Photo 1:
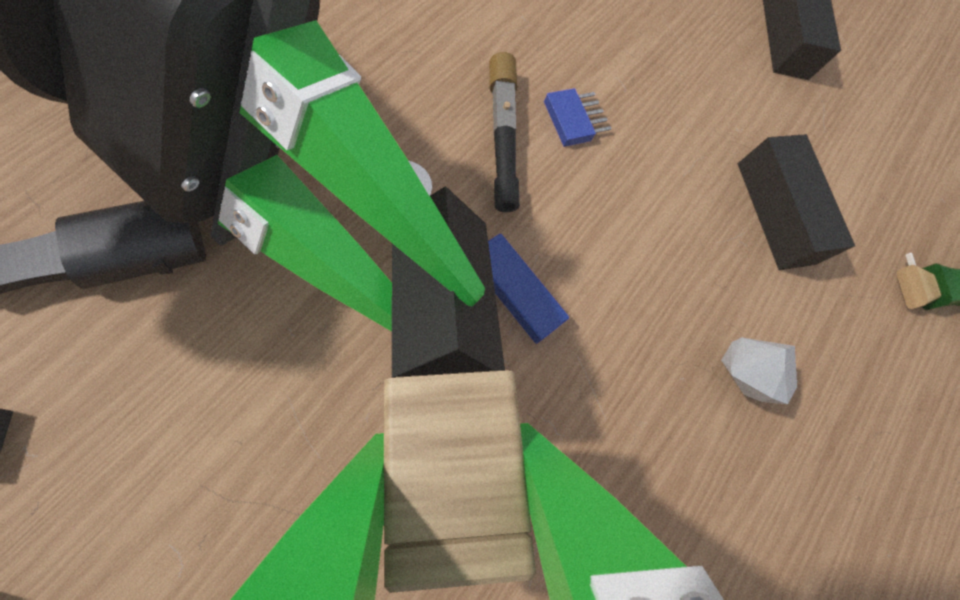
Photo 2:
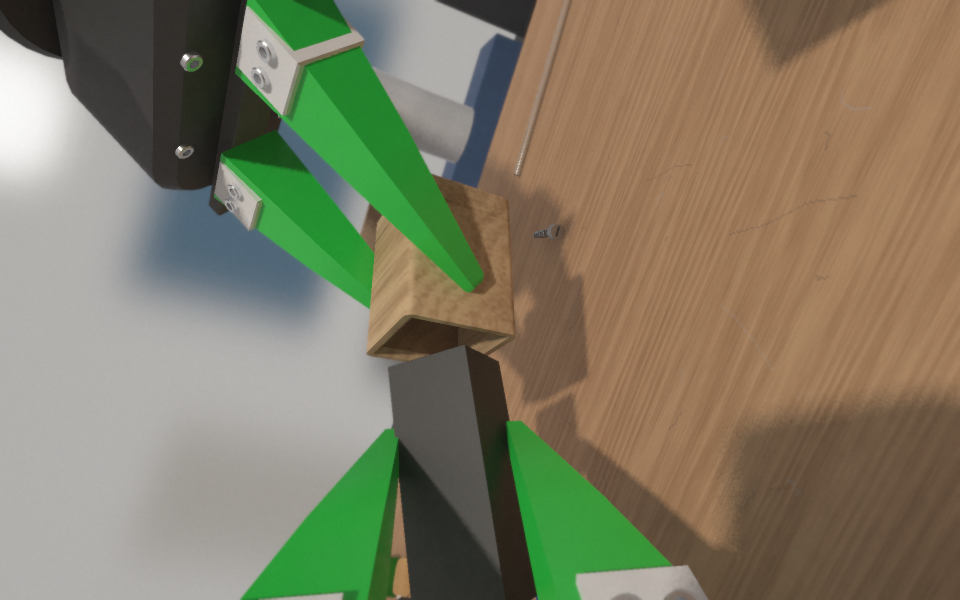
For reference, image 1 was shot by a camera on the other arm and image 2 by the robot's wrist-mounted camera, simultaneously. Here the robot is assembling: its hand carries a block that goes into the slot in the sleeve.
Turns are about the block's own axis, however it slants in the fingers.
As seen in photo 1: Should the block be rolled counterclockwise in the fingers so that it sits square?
yes

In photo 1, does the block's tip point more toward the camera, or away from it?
toward

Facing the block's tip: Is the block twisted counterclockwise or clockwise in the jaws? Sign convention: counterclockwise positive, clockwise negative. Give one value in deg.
-26
